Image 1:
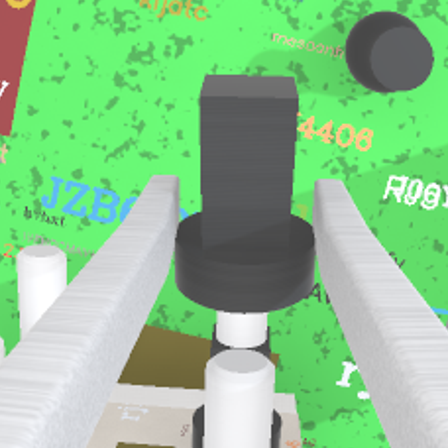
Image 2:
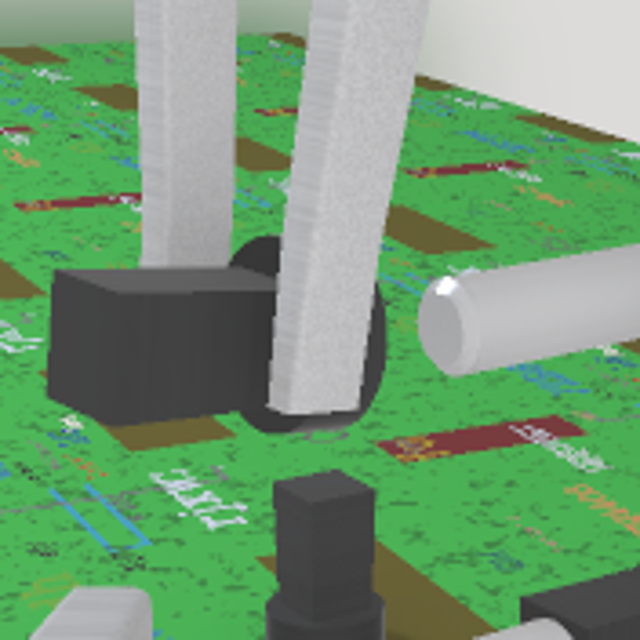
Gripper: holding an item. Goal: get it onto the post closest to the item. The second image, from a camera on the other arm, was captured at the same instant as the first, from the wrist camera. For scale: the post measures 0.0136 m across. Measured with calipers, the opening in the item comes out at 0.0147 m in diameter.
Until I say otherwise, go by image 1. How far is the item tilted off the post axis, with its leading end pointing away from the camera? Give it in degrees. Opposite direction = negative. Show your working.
Leading end at [244, 279]
30 mm back along its center line: [248, 121]
If it were straight, that would be at [252, 117]
The difference has a component of 3.2 px toward the camera
At about 0.94 px/mm, that's 3.2 / 0.94 = 3.4 mm
Its tail end leans asin(3.4 / 30) = 7° that way, so its leading end points away from the camera
Final answer: 7
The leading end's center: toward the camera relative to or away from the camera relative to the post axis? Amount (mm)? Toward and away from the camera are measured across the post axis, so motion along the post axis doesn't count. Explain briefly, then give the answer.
Image 1: leading end at [244, 279], post at [241, 360]
Image 2: leading end at [329, 332], post at [439, 329]
Let g be the gap along the axis, d the offset away from image 1's camera, and s the offset to the right in image 1
s ≈ -0.1 mm
In image 1 it looks 14.9 mm out along the axis: 0.89 g + 0.46 d = 14.9
In image 2 it looks -2.3 mm across the axis (down is positive): 0.95 d - 0.33 s = -2.3
Solving: g = 18.0 mm, d = -2.5 mm
Final answer: toward, 2.5 mm
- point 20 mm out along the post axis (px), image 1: [245, 265]
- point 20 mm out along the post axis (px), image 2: [317, 352]
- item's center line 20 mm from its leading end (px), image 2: [198, 339]
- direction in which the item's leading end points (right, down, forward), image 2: [0.75, -0.07, 0.66]
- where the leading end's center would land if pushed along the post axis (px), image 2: [440, 311]
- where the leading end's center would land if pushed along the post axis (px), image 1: [240, 366]
